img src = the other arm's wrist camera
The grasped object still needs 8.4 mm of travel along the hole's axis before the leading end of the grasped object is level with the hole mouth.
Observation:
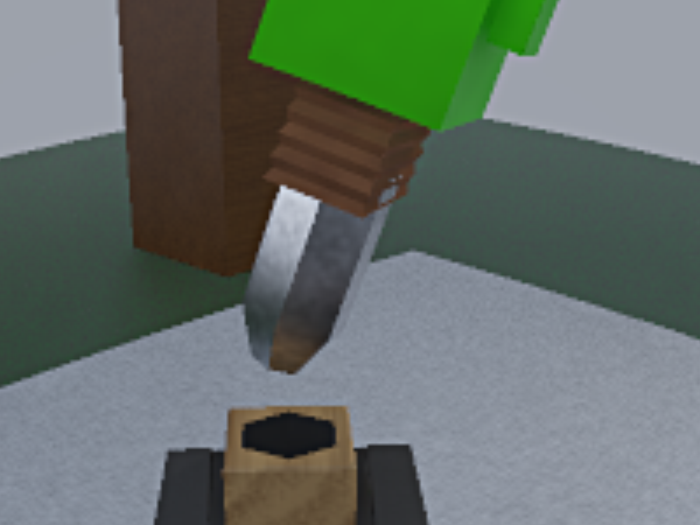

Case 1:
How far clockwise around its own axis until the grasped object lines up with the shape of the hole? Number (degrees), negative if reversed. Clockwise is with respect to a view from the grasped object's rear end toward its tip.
-21
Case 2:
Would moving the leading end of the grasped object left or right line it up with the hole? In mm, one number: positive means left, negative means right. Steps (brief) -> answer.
Tip at [277, 361], hole at [288, 434]
Gap along the axis ≈ 8.4 mm
Pushed straight in, it lands at [279, 430]
Its miss has a component of 9.5 px left
Scale that way ≈ 8.87 px/mm
Offset = 9.5 / 8.87 = 1.1 mm
Answer: -1.1
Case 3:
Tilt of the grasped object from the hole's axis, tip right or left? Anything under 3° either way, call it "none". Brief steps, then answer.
Tip at [277, 361]
30 mm back along its center line: [369, 105]
If it were straight, that would be at [270, 90]
The difference has a component of 98.3 px right
At about 9.95 px/mm, that's 98.3 / 9.95 = 9.9 mm
Its rear end leans asin(9.9 / 30) = 19° that way, so its tip points left
Answer: left
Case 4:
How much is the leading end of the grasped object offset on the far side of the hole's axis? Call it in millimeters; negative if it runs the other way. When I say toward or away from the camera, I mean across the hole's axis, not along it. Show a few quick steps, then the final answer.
Tip at [277, 361], hole at [288, 434]
Gap along the axis ≈ 8.4 mm
Pushed straight in, it lands at [279, 430]
Its miss has a component of 4.3 px to the far side
Scale that way ≈ 3.9 px/mm
Offset = 4.3 / 3.9 = 1.1 mm
Answer: 1.1
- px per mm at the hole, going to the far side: 3.9
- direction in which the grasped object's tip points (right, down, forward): [-0.31, 0.81, 0.51]
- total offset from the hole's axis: 1.5 mm
